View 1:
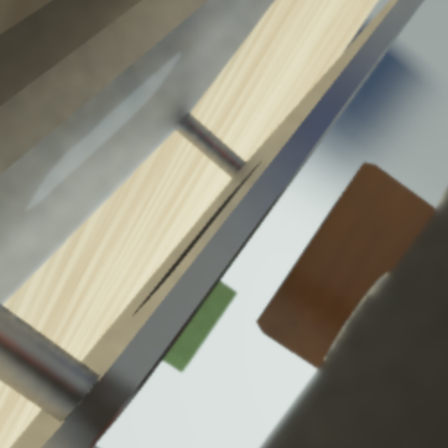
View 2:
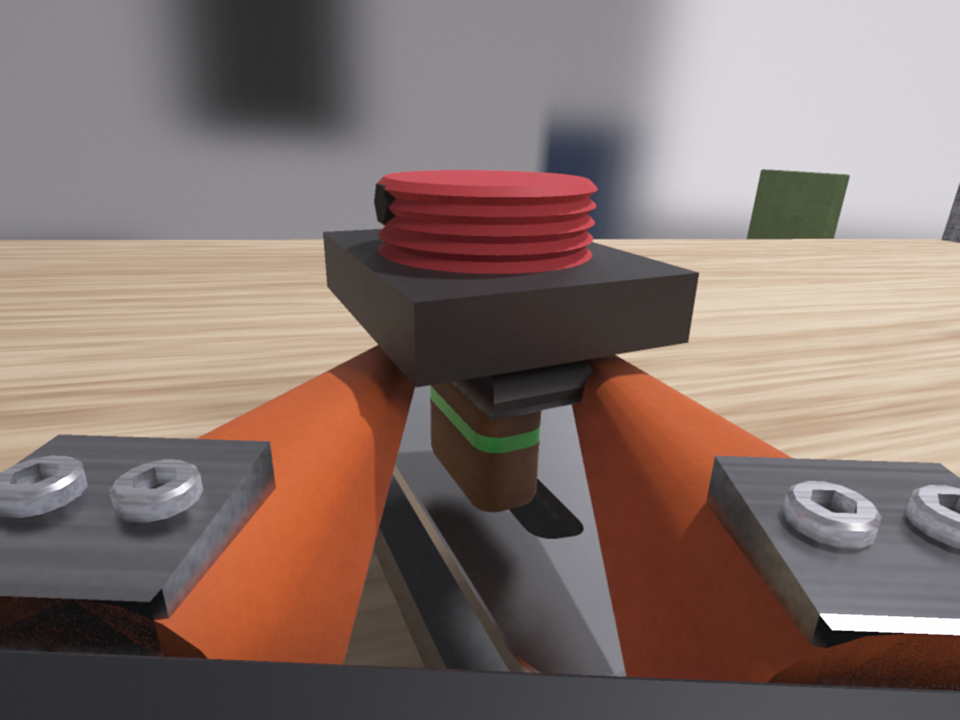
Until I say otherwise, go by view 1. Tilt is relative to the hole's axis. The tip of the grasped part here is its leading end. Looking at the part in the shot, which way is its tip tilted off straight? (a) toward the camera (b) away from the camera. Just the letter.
b
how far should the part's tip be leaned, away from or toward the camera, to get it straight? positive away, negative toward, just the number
-7°
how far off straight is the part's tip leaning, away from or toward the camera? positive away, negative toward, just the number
+7°
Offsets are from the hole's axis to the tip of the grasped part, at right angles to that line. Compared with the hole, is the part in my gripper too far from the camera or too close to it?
It's too close to the camera.
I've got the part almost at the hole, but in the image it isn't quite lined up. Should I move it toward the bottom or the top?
bottom
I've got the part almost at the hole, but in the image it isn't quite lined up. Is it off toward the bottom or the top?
top
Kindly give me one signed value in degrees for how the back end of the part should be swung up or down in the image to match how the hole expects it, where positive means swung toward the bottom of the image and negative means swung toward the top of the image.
+6°
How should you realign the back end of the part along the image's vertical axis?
Tilt it down
